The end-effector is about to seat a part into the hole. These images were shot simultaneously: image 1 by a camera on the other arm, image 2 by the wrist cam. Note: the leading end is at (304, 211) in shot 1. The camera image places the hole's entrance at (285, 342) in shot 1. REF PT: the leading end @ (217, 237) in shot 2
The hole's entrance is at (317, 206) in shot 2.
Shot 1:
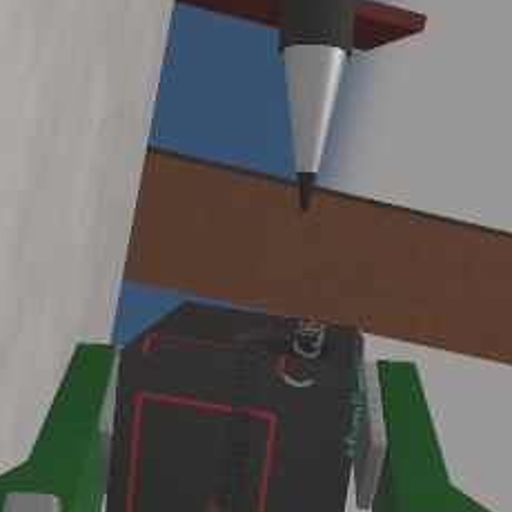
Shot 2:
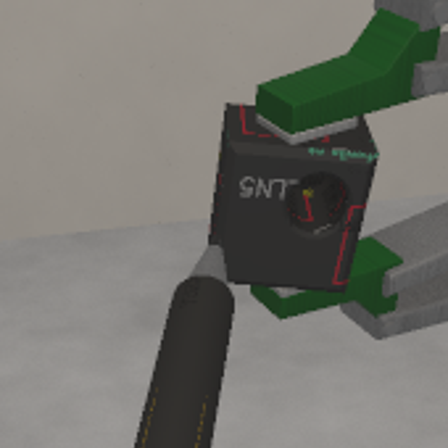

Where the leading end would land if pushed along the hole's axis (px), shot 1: (289, 313)
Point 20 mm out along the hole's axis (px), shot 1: (303, 214)
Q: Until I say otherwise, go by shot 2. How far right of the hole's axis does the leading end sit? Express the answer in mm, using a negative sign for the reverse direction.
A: -23.8
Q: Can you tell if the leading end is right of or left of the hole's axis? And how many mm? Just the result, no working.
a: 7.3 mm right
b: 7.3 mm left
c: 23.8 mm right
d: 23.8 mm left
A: d
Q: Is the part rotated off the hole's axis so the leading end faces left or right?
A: Right
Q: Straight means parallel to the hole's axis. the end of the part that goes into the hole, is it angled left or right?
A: right
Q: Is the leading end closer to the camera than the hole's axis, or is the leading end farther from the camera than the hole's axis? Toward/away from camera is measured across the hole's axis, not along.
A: Closer
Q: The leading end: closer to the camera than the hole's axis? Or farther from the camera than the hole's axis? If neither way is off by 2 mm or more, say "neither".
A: Closer
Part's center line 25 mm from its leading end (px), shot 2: (204, 295)
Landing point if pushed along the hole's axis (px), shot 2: (216, 203)
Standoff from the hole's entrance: 19.0 mm
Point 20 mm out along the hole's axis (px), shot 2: (326, 241)
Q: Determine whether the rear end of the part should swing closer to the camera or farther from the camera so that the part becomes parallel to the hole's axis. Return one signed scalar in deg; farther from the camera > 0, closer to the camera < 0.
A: -3
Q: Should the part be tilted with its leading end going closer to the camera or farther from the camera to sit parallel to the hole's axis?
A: Farther
